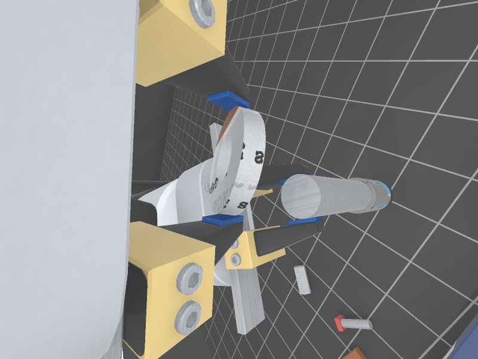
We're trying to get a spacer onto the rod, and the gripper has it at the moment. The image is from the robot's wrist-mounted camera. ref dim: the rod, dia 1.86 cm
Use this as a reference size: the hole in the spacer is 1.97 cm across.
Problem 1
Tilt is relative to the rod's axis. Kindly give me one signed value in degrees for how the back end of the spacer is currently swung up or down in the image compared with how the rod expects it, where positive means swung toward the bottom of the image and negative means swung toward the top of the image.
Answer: -6.4°
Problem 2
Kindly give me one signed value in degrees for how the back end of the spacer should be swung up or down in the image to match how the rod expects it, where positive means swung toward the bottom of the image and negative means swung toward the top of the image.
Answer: +6.4°
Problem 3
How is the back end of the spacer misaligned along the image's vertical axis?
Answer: Tilted up
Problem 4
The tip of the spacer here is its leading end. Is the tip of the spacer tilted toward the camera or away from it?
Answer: toward
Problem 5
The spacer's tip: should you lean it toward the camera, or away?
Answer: away
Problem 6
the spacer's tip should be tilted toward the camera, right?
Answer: no
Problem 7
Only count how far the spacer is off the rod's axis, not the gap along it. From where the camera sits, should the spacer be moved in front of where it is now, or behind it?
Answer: in front
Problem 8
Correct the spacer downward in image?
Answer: Yes
